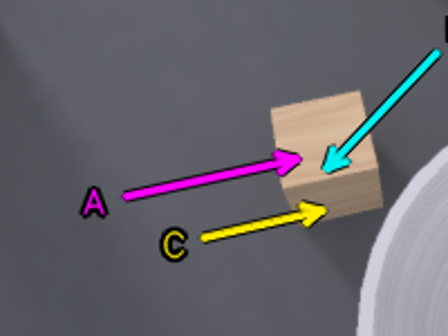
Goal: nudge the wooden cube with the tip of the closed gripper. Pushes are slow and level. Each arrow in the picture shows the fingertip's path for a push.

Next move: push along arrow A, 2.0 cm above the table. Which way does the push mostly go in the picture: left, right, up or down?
right

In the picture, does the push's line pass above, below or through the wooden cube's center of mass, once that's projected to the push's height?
Through it

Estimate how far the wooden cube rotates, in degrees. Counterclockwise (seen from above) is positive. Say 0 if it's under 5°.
0
